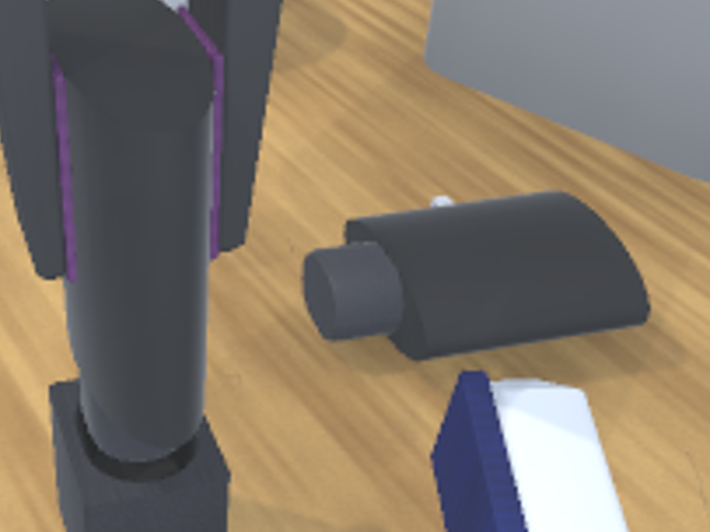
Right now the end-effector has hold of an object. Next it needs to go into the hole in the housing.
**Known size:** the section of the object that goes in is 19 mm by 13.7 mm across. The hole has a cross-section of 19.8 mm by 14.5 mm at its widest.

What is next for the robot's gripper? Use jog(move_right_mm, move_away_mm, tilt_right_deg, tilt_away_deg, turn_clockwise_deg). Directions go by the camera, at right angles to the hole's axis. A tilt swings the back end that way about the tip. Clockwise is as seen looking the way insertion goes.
jog(0.2, -0.1, 0, 0, 0)

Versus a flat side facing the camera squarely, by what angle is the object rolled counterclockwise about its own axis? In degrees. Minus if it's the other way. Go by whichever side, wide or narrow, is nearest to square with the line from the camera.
13
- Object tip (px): (134, 416)
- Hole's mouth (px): (135, 429)
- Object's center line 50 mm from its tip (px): (125, 79)
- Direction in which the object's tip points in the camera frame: [0.03, 0.73, 0.68]
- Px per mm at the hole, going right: 7.1
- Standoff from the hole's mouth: 2.3 mm
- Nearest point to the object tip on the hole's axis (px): (135, 416)
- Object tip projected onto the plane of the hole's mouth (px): (134, 428)
